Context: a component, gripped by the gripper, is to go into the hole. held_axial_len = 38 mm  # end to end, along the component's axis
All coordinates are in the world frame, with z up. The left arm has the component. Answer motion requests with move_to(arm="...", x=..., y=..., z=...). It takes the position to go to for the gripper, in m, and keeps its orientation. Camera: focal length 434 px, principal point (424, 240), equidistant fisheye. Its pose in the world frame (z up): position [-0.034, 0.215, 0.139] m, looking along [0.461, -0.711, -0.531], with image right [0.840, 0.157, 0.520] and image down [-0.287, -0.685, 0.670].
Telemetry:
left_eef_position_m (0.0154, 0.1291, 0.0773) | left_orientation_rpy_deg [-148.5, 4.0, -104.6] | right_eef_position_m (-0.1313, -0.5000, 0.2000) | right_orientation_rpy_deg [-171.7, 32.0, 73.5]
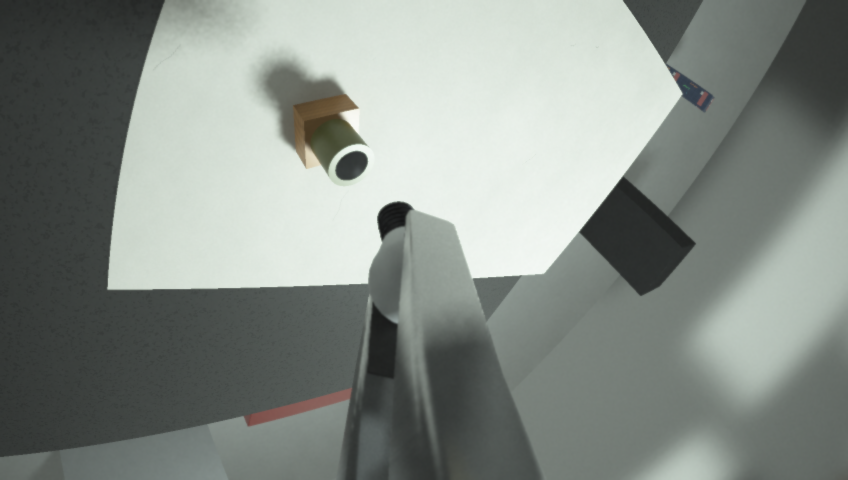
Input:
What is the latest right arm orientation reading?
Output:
[-171.7, 32.0, 73.5]
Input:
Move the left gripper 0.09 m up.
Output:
move_to(arm="left", x=0.0154, y=0.1291, z=0.1673)
